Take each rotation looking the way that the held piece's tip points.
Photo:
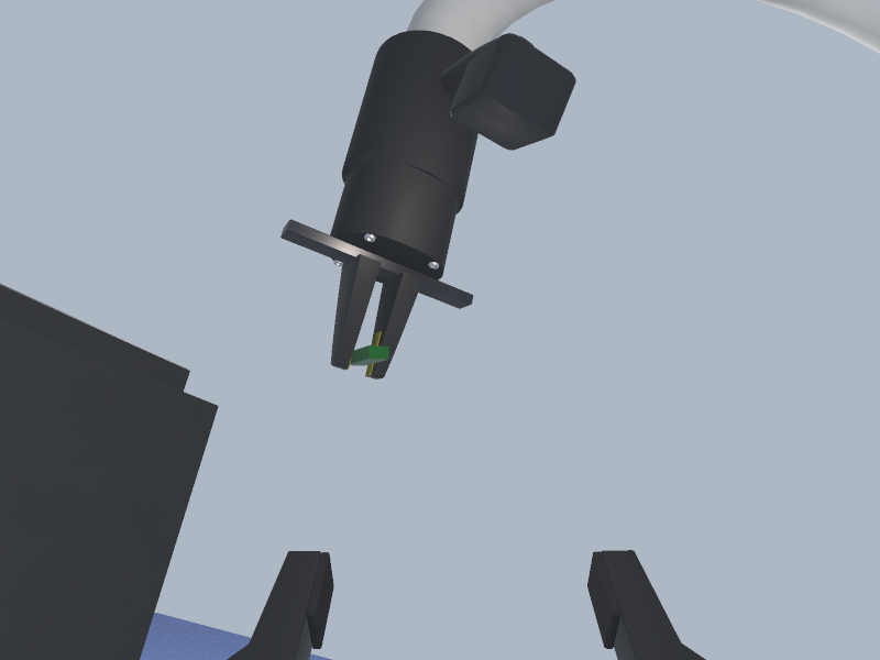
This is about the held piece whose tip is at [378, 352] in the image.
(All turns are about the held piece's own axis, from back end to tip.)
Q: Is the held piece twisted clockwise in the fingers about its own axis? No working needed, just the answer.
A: Yes
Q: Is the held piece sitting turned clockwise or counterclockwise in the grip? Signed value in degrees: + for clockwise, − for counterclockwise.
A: 15
